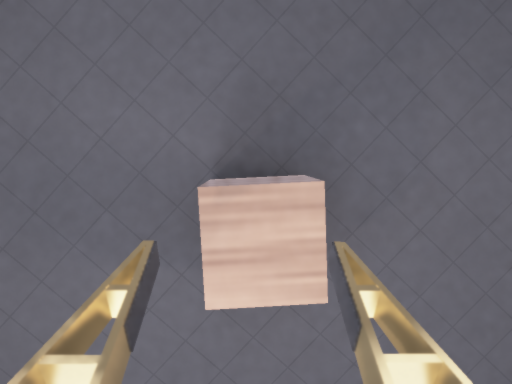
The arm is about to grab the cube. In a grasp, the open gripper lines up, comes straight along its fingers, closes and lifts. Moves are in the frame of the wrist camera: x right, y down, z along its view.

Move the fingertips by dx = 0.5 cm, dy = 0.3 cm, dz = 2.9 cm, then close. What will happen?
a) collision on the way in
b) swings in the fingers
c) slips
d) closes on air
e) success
e

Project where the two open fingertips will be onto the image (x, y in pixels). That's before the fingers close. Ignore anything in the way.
(194, 248) and (326, 249)

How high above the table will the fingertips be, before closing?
2.8 cm

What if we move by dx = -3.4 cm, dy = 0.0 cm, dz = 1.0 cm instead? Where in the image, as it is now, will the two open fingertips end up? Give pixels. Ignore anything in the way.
(55, 246) and (212, 247)
